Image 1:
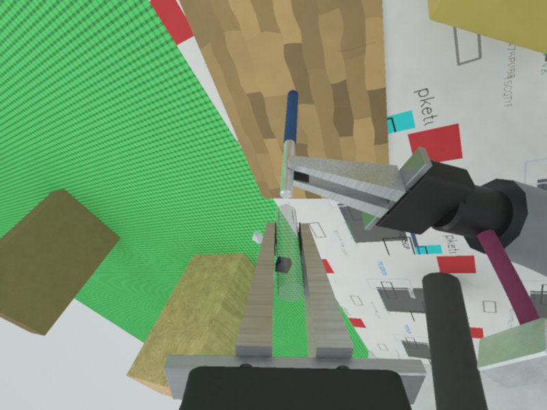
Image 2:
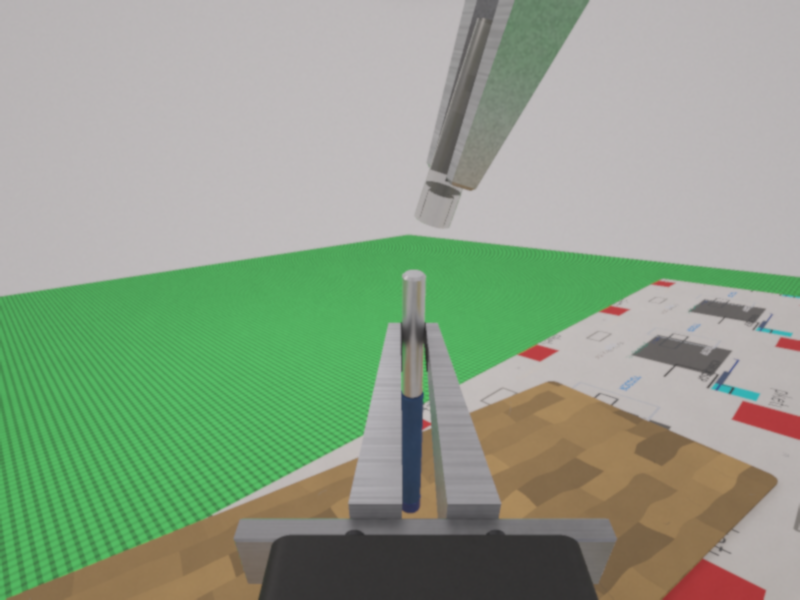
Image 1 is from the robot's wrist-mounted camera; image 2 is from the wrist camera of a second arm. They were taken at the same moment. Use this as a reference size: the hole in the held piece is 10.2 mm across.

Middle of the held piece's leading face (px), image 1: (285, 212)
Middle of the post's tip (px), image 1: (286, 195)
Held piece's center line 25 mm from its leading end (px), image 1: (287, 236)
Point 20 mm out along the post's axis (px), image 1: (284, 216)
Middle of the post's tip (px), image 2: (414, 273)
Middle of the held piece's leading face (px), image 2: (431, 221)
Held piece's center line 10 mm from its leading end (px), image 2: (440, 196)
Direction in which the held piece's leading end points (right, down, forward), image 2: [-0.28, 0.85, 0.45]
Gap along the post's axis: 22.0 mm
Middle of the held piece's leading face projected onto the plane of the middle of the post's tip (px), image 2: (430, 272)
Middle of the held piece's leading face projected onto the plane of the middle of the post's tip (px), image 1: (287, 189)
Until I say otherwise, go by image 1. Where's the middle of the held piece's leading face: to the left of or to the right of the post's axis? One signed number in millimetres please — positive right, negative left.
0.3
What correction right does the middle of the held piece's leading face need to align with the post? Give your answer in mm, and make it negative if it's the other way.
-0.3
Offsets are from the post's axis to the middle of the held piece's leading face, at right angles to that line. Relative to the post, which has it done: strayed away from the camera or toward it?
toward
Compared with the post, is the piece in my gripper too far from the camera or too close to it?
It's too close to the camera.
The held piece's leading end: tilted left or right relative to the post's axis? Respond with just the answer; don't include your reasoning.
Left
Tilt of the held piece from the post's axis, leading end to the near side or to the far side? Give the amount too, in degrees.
Far side, 15.6°
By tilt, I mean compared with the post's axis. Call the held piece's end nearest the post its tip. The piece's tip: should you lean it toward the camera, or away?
toward
